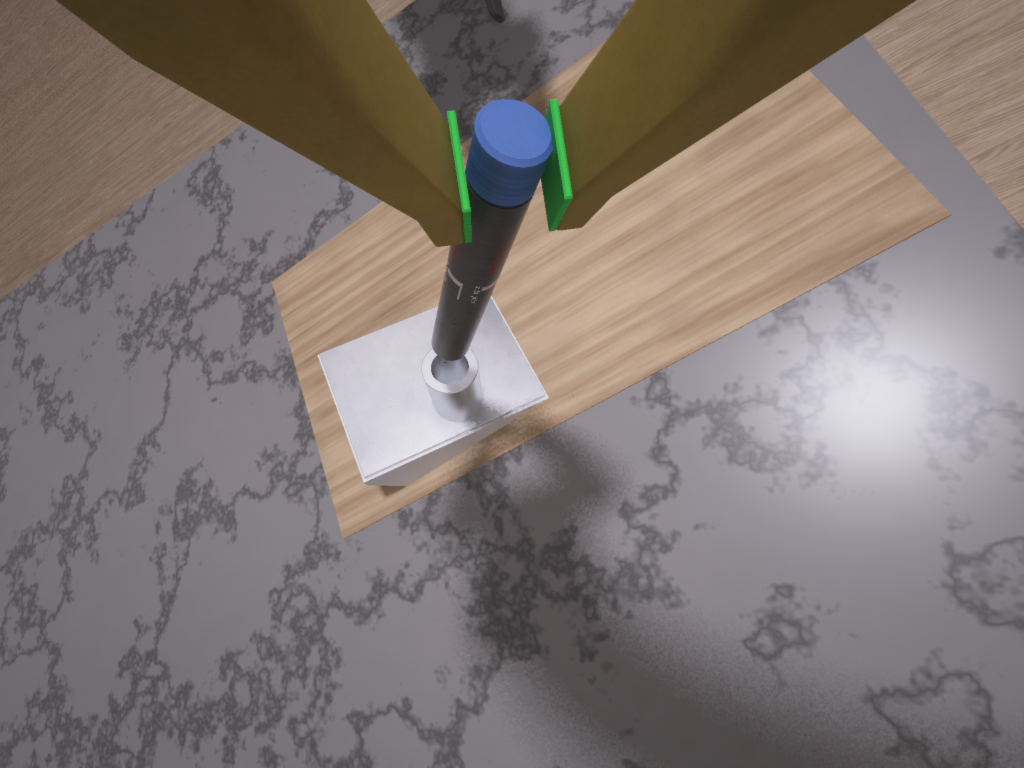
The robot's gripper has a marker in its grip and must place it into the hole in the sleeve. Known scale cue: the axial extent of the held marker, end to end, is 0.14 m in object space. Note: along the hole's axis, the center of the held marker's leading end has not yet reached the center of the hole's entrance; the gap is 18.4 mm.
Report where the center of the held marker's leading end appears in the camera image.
(444, 361)

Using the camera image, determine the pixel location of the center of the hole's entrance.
(449, 367)

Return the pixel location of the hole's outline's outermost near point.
(454, 383)

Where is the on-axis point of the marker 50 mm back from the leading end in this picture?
(458, 317)

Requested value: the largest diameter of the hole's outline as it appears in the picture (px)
38 px

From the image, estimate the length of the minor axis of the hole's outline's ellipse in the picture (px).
34 px

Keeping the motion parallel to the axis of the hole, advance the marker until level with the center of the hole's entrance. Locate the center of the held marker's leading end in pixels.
(449, 377)

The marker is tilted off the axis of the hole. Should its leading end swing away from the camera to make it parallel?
no

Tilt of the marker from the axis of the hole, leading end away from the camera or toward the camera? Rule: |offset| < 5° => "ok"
away

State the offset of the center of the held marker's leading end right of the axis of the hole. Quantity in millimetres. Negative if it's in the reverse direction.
-2

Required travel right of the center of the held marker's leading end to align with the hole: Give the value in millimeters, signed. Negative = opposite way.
+2

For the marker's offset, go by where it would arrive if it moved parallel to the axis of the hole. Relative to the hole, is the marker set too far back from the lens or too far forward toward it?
Too far forward toward the lens, 6 mm.

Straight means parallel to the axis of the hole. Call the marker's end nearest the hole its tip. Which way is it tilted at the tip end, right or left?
left

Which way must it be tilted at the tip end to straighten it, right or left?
right
